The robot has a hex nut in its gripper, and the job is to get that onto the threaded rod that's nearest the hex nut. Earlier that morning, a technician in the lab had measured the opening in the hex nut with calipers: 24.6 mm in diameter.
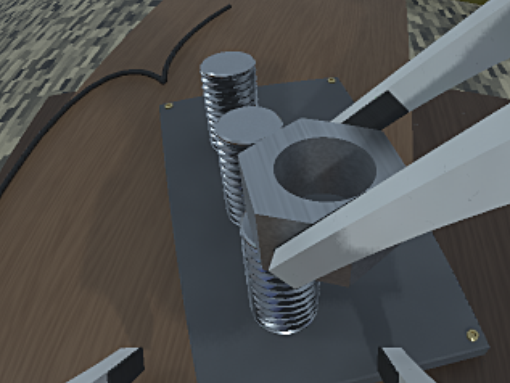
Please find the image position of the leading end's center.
(323, 224)
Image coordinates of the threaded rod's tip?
(281, 220)
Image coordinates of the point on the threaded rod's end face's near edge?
(280, 250)
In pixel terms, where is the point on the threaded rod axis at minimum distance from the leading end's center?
(281, 217)
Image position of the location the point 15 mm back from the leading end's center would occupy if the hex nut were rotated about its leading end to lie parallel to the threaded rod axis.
(326, 183)
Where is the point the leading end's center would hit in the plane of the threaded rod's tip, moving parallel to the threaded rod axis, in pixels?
(323, 227)
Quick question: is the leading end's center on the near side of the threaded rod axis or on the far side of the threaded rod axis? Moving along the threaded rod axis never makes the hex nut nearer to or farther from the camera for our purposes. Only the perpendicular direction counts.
near side
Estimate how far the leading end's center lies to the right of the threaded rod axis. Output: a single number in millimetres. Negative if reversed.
11.4
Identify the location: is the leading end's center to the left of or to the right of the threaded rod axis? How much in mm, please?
11.4 mm right
